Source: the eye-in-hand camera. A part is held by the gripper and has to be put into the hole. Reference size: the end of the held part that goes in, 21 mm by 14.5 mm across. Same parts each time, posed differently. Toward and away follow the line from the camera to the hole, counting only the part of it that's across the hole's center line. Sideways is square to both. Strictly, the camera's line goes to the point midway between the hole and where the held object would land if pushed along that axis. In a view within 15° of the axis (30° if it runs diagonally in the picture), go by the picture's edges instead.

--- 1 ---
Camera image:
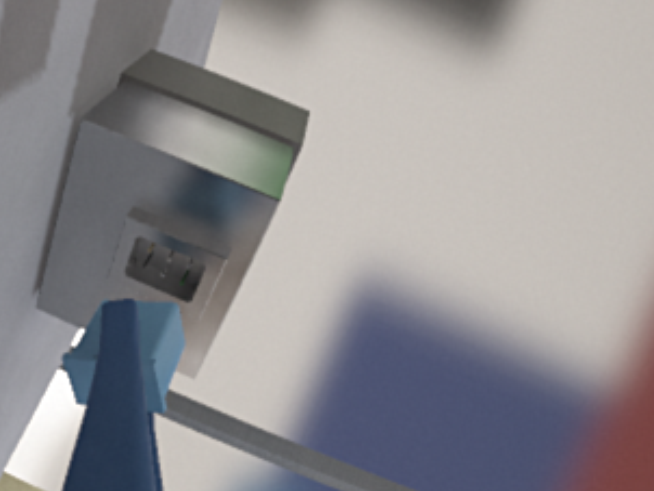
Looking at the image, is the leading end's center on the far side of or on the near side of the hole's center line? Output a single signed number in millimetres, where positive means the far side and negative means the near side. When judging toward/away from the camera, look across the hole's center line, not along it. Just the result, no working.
1

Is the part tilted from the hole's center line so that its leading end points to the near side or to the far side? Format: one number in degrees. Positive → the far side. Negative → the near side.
-1

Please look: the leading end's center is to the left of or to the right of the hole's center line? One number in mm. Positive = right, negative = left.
2

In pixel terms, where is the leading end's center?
(143, 323)

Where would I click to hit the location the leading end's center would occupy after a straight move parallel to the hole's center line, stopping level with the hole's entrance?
(167, 275)

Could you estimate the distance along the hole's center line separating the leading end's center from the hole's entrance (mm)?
23 mm

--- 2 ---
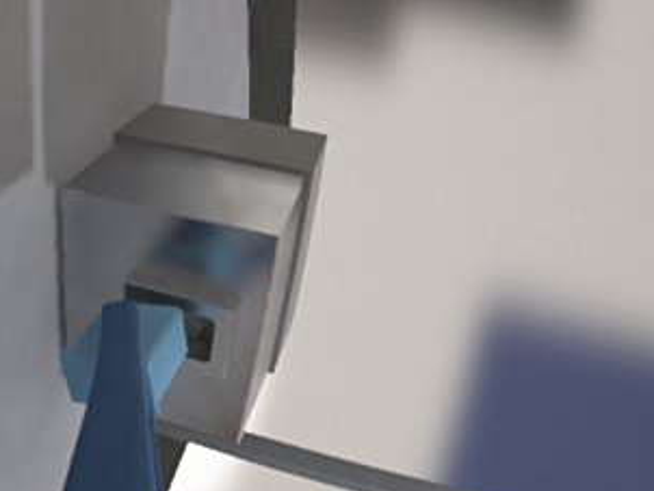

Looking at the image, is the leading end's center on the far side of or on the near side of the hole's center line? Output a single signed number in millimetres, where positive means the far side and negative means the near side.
-1

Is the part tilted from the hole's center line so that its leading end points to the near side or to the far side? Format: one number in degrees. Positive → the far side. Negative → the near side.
0

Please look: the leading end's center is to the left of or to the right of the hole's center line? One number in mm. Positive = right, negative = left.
-7

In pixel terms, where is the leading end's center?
(146, 327)

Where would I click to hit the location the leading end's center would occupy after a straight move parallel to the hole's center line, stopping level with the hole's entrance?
(154, 316)

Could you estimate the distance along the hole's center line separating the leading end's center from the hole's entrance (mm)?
5 mm

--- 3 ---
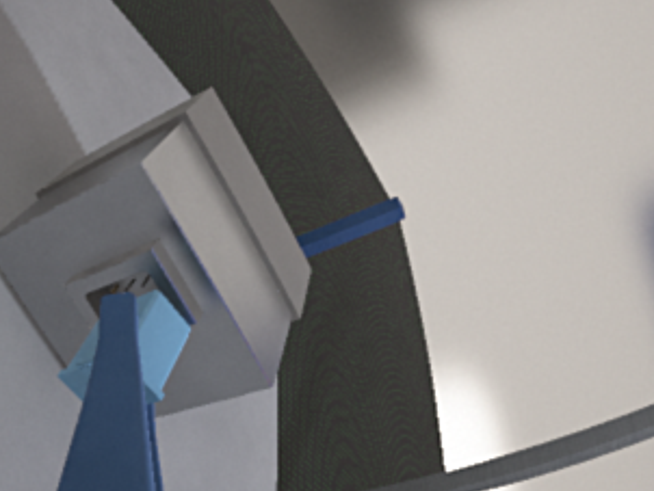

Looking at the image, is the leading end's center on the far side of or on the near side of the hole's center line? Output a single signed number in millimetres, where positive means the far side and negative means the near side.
-3

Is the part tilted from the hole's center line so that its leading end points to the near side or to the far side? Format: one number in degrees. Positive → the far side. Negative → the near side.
-10

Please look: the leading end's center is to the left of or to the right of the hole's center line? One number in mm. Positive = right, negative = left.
6

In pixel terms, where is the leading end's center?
(146, 320)

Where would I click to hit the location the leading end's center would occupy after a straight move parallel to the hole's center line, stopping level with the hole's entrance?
(153, 309)

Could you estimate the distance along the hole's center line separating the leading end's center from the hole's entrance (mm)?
6 mm

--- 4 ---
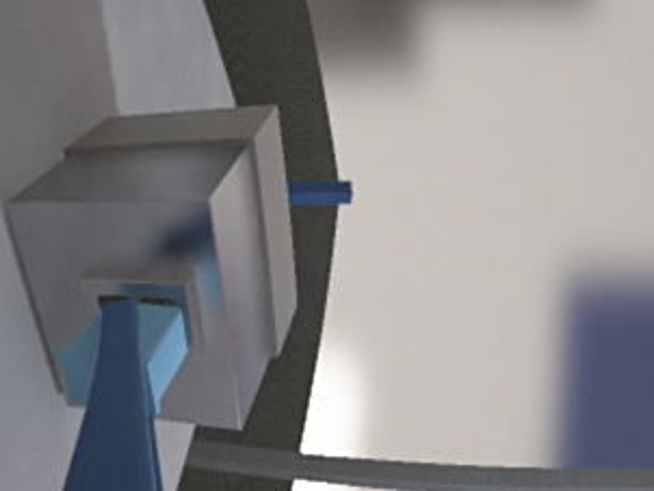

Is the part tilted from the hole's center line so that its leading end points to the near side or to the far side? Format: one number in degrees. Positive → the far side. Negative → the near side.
0

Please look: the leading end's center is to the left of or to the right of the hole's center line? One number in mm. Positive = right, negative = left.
3

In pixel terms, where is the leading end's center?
(146, 327)

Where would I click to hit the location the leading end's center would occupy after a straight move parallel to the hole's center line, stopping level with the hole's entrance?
(148, 324)

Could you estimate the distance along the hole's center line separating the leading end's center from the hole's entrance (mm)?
1 mm

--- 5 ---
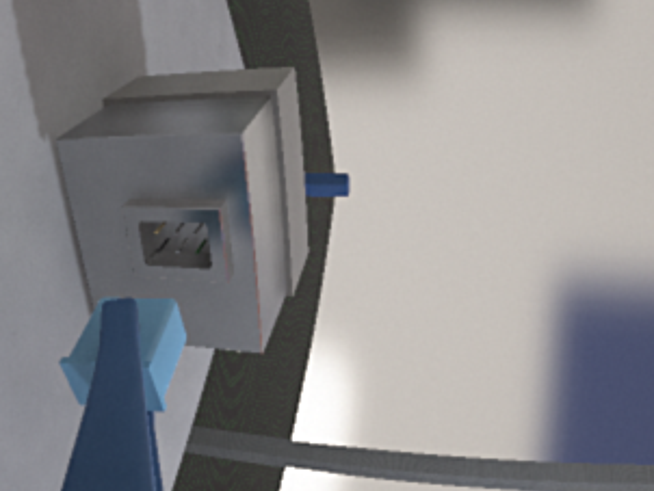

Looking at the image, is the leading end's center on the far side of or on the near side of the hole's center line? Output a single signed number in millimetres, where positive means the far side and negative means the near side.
3

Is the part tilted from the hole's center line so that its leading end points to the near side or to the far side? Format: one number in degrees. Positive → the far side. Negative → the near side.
-5

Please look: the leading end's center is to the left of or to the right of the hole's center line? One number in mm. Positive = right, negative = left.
5

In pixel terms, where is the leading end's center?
(143, 318)

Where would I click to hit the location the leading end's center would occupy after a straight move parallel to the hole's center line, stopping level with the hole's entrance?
(183, 261)

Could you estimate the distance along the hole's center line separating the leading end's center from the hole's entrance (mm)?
30 mm

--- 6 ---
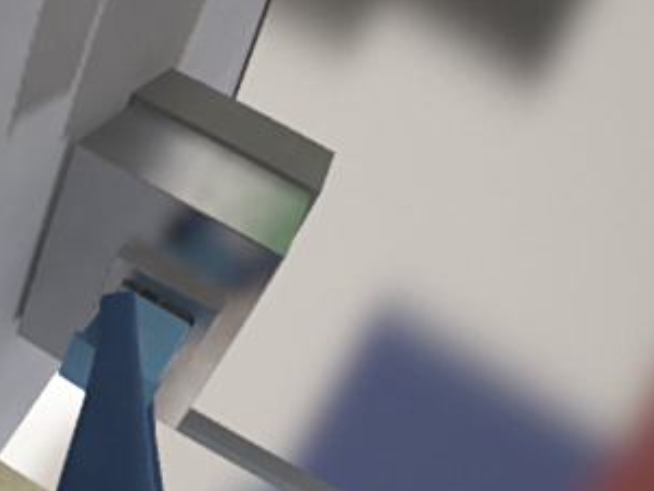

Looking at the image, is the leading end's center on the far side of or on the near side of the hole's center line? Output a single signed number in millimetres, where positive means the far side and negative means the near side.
0

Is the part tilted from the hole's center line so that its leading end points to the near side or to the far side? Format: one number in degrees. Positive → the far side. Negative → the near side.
0

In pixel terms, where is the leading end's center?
(146, 323)

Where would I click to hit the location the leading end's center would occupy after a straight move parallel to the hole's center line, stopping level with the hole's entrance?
(150, 317)

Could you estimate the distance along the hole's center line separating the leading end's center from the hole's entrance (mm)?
3 mm

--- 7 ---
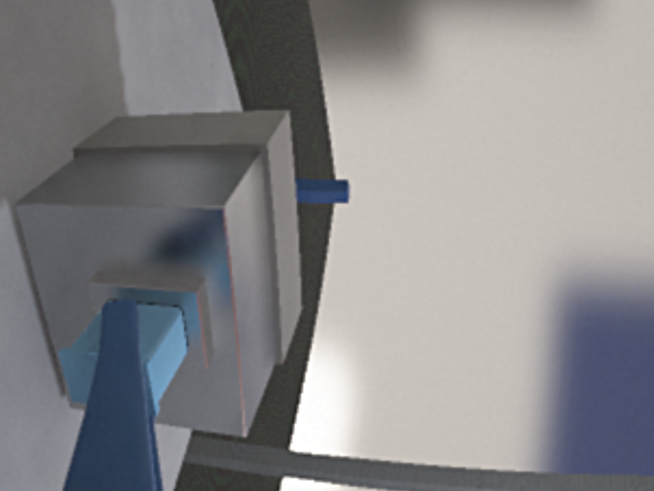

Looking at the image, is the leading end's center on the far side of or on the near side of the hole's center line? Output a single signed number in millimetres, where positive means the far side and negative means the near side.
0

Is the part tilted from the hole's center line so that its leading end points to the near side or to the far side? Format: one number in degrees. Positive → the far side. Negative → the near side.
0

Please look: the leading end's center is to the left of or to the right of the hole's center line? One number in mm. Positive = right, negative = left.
0

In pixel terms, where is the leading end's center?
(146, 327)

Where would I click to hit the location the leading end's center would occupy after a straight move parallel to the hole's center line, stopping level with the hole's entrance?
(147, 326)

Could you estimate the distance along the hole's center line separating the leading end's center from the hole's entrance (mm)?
0 mm

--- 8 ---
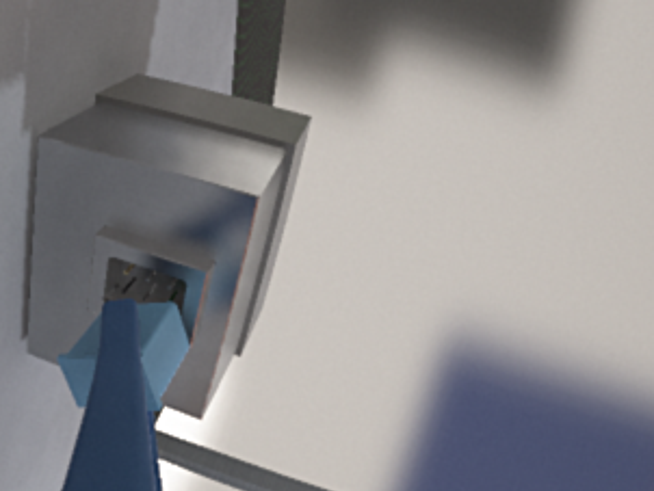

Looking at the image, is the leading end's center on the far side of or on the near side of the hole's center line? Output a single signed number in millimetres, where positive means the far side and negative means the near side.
7

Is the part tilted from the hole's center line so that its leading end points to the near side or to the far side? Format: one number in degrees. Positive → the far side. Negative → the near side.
-3

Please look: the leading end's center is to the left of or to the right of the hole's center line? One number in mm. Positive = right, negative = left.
6

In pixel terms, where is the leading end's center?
(146, 327)

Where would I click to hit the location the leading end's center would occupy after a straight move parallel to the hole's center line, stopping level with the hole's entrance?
(149, 323)

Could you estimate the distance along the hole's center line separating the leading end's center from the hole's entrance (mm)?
2 mm
